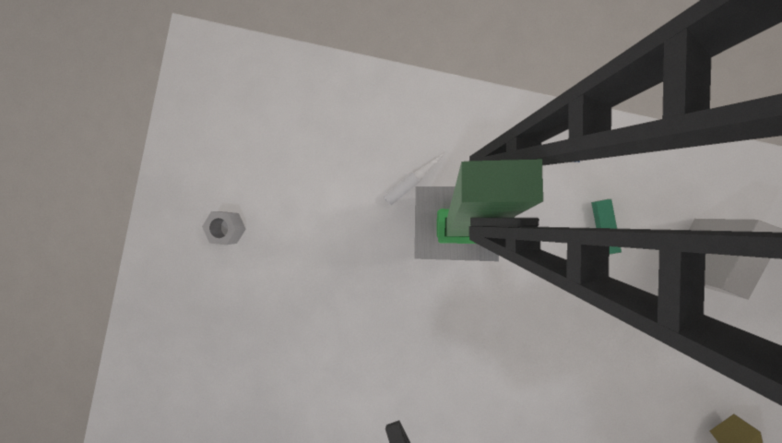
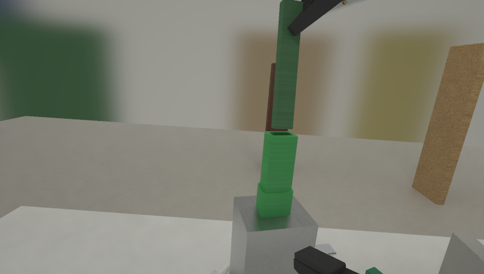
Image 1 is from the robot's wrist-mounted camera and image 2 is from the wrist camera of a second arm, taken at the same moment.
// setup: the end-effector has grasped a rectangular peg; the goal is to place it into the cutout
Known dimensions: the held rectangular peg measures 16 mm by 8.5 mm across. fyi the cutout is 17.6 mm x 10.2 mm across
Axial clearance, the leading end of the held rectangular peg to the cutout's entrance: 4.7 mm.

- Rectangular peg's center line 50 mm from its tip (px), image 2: (286, 67)
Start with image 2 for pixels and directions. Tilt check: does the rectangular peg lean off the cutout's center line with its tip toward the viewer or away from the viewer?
Toward
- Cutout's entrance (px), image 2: (281, 133)
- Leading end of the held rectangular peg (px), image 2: (281, 128)
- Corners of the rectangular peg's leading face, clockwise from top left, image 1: (446, 219), (478, 219), (478, 236), (446, 236)
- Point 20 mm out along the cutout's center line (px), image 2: (283, 110)
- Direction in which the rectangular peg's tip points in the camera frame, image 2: [-0.05, 0.99, 0.13]
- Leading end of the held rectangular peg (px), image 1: (462, 227)
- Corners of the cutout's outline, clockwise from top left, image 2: (269, 132), (288, 132), (293, 135), (273, 135)
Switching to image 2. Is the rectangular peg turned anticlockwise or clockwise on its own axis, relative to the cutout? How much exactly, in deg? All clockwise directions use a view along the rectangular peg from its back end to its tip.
Anticlockwise, 1°
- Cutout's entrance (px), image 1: (461, 227)
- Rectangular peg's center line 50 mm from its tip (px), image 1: (473, 214)
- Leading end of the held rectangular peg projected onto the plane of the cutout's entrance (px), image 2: (281, 133)
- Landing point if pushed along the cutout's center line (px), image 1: (461, 227)
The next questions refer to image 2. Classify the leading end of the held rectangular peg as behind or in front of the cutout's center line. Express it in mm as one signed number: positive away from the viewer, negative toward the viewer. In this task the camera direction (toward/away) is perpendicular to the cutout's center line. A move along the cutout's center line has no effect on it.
0
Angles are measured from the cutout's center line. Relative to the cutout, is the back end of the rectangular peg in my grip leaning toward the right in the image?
No
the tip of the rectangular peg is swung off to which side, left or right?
right
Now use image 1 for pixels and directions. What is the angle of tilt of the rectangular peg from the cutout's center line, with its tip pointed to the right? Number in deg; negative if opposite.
-1
